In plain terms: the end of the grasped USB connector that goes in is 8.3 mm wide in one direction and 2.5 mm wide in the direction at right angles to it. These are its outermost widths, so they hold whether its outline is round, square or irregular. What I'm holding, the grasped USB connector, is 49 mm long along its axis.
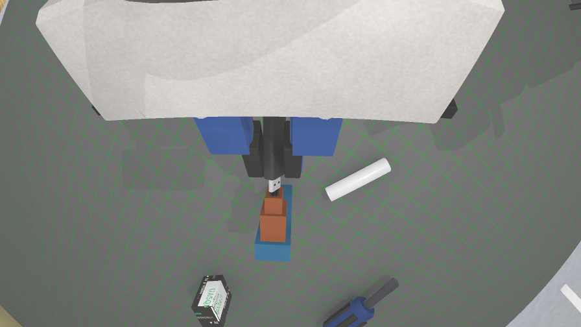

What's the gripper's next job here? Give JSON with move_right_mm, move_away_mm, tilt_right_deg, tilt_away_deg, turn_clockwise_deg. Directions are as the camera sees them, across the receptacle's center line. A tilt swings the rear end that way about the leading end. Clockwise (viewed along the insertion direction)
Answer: {"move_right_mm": -0.1, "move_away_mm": -1.6, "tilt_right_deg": 1, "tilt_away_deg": 1, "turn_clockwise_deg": -29}
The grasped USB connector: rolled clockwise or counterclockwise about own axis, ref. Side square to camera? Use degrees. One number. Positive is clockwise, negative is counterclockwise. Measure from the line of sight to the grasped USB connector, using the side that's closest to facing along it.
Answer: 33
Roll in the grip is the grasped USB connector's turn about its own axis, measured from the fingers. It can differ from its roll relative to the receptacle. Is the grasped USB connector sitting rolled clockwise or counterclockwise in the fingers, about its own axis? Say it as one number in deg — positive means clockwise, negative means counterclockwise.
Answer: 29
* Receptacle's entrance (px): (274, 192)
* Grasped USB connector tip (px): (274, 189)
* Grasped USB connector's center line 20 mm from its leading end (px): (274, 149)
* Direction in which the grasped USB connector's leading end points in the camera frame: [-0.01, 0.95, 0.32]
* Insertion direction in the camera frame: [-0.03, 0.95, 0.31]
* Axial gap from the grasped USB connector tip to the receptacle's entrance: 1 mm
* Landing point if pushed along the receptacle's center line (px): (274, 190)
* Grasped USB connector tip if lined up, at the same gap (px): (274, 190)
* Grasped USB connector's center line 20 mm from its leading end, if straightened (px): (275, 149)
